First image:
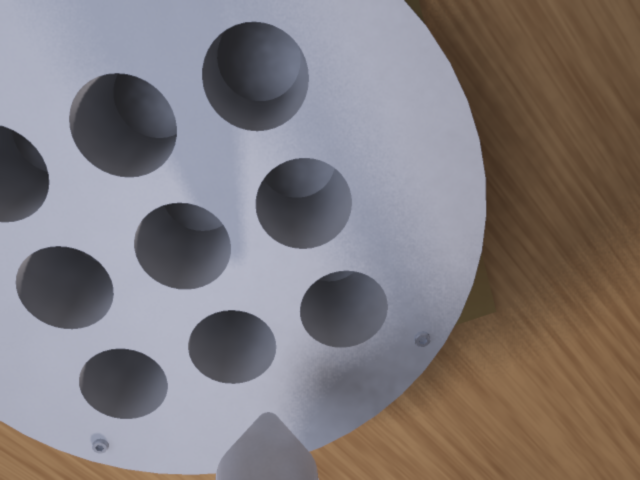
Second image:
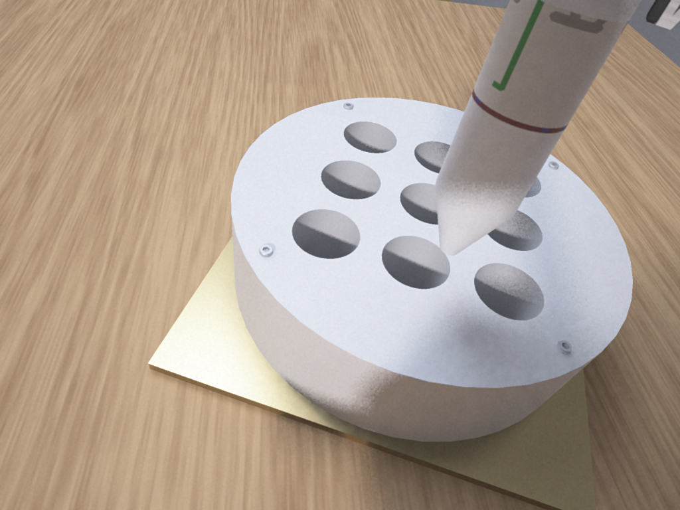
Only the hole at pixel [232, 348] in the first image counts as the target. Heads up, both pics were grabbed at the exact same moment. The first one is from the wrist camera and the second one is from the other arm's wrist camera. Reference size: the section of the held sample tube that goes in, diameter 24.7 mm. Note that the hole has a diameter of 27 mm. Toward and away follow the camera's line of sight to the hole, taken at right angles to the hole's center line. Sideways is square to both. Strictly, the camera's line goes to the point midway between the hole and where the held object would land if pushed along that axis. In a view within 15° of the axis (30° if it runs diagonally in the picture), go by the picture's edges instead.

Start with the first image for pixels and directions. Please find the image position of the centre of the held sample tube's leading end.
(268,421)
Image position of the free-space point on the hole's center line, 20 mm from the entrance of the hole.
(228,389)
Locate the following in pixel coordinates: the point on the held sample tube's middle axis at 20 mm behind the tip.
(267,470)
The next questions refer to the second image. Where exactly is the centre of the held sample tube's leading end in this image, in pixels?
(448,248)
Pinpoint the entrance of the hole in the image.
(416,261)
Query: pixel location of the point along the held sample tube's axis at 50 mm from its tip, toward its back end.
(519,107)
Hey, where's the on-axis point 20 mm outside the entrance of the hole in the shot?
(431,224)
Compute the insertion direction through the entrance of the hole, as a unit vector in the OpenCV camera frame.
[-0.14, 0.66, 0.74]
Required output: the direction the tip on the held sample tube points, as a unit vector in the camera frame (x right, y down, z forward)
[-0.19, 0.71, 0.68]
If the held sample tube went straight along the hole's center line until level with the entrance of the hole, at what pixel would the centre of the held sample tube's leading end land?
(428,290)
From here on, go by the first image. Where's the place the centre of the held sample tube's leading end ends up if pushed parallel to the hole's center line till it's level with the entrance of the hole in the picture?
(268,371)
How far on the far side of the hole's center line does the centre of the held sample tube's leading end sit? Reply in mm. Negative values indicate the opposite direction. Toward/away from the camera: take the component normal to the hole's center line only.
8
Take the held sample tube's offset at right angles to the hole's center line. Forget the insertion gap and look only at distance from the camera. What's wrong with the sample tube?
Too far from the camera.
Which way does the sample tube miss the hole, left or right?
right
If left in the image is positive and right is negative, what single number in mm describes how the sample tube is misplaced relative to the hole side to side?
-12 mm
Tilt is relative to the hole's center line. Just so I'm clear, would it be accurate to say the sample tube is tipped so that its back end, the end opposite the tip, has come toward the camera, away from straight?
Yes
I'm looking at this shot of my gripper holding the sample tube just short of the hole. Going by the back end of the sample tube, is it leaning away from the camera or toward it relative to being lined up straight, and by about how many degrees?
Toward the camera, 5°
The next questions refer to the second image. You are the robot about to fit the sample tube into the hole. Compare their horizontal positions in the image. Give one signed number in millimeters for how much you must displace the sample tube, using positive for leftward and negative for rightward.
+9 mm
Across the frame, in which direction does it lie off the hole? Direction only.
right
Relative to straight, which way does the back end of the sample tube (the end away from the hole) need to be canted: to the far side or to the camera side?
Camera side
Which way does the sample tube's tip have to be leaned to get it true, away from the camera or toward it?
Away
